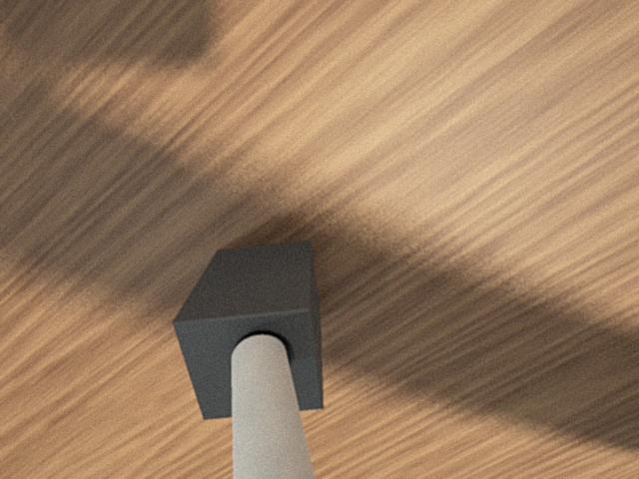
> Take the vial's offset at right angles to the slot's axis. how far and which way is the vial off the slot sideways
2 mm left
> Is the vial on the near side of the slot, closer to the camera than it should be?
Yes
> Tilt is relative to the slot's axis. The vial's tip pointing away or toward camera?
away
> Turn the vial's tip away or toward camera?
toward
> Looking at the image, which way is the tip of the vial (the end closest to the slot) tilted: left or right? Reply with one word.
left
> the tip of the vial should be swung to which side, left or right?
right
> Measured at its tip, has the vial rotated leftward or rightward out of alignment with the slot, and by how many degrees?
Leftward, 12°
